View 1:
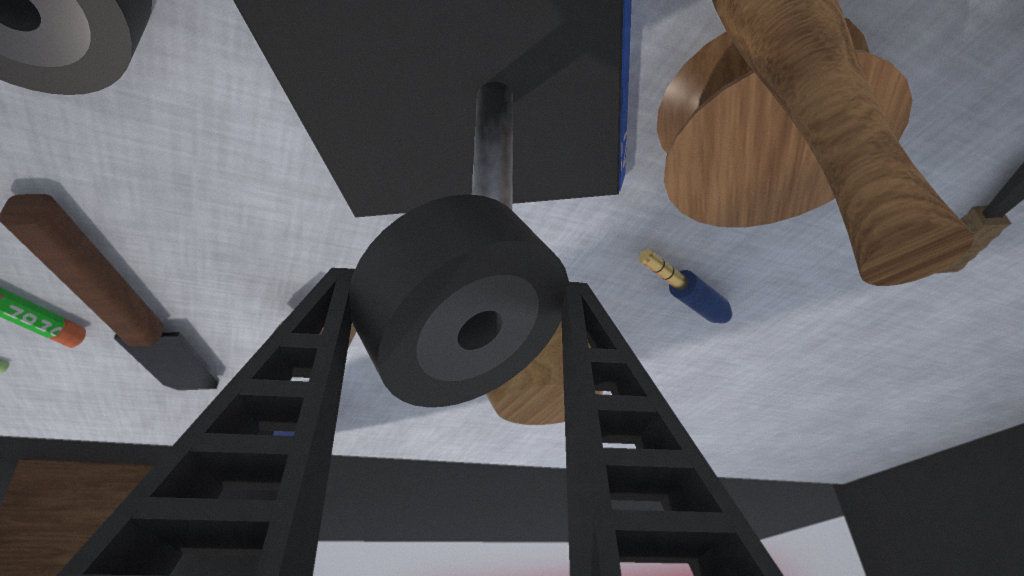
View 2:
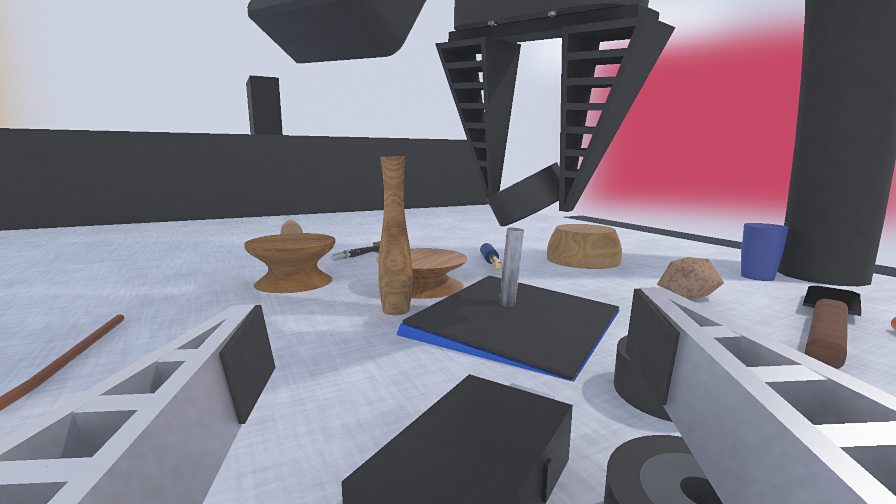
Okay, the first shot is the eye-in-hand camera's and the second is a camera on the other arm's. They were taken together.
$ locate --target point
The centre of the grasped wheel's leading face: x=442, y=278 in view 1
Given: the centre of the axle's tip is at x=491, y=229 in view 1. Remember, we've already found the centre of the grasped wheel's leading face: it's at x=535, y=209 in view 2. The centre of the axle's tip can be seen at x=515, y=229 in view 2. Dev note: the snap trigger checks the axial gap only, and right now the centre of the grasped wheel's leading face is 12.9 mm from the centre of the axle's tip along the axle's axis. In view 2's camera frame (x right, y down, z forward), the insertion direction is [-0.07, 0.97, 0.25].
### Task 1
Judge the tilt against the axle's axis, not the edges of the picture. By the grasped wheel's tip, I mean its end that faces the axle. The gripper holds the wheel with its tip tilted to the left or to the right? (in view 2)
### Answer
The tip is tilted to the right.
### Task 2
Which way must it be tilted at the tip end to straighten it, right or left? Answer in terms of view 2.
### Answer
left
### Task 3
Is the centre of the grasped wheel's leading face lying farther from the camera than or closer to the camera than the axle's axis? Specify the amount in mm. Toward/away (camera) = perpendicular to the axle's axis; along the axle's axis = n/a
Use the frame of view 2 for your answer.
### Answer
4 mm closer
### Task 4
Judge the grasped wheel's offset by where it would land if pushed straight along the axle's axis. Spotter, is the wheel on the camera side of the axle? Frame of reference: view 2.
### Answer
Yes
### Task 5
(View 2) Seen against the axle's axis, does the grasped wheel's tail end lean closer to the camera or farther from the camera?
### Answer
Farther
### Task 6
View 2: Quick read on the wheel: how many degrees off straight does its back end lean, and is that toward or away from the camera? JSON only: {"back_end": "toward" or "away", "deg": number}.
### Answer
{"back_end": "away", "deg": 3}
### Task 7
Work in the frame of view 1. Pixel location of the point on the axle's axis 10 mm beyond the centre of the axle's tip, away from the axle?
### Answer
x=490, y=264
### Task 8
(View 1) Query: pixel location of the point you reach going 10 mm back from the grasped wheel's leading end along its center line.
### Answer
x=462, y=306
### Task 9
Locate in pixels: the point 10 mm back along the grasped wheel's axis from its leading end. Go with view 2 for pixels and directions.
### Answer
x=527, y=193
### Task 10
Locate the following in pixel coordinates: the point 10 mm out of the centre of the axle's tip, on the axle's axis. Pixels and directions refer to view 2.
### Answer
x=517, y=211
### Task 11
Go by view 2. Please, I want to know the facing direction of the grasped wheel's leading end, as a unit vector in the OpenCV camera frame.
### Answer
[0.46, 0.88, 0.08]
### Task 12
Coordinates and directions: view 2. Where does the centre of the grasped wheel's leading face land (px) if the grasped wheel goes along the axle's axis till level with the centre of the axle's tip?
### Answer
x=532, y=232
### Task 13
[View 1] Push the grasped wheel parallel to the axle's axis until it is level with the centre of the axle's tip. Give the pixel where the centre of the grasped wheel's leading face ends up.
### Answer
x=446, y=231
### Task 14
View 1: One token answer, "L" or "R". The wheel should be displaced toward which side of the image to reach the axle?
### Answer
R
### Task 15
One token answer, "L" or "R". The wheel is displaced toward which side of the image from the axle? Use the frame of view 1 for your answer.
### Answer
L
